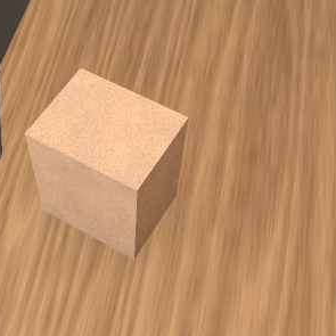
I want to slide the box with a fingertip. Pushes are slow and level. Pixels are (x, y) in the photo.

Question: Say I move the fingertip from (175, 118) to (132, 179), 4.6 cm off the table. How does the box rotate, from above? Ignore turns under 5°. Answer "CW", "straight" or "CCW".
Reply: CW

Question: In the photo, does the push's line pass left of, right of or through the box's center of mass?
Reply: Right of it

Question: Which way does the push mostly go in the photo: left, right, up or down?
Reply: down
